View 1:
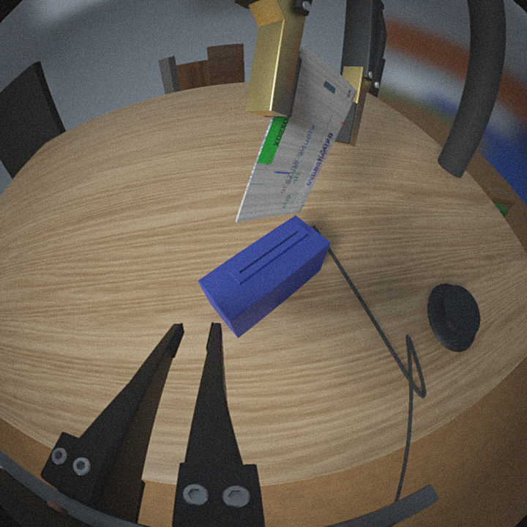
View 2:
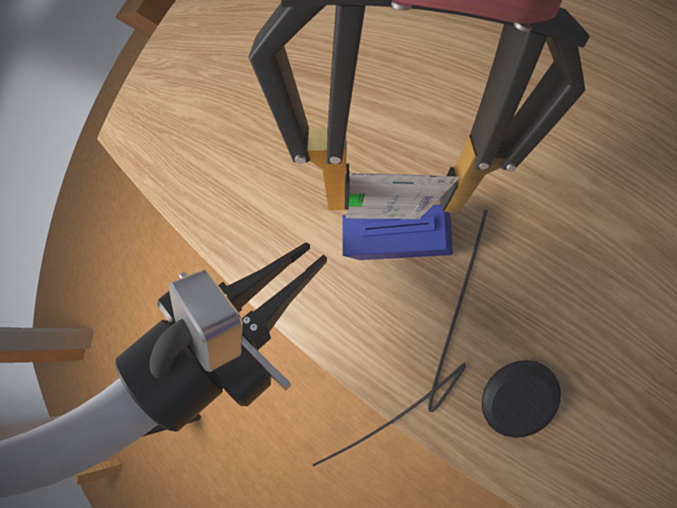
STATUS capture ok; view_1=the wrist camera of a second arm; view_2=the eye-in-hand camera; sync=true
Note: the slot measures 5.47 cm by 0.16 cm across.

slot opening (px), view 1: (271, 250)
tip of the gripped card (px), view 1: (272, 216)
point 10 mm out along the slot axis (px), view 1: (271, 240)
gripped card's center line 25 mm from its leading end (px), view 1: (289, 176)
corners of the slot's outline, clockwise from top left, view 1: (239, 271), (297, 230), (299, 231), (241, 272)
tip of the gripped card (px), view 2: (383, 218)
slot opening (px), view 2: (396, 226)
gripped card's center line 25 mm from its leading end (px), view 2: (388, 208)
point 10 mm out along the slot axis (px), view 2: (392, 223)
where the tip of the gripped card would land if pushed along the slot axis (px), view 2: (396, 226)
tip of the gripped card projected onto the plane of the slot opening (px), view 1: (271, 250)
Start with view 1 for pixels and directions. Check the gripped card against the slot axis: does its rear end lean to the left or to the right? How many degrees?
19 deg right
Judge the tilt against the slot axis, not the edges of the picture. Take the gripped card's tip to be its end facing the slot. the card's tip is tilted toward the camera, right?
yes
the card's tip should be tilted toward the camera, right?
no
